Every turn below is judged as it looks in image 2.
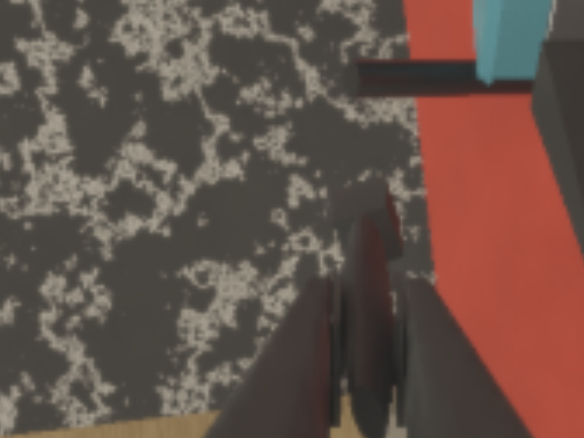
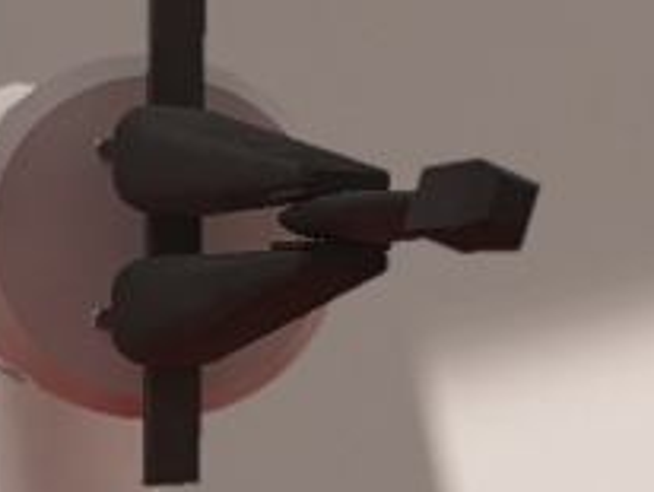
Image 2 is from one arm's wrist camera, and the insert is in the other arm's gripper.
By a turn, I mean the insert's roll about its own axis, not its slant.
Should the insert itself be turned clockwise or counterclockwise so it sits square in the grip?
Counterclockwise
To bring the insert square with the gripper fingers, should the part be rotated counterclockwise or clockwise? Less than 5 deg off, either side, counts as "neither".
Counterclockwise
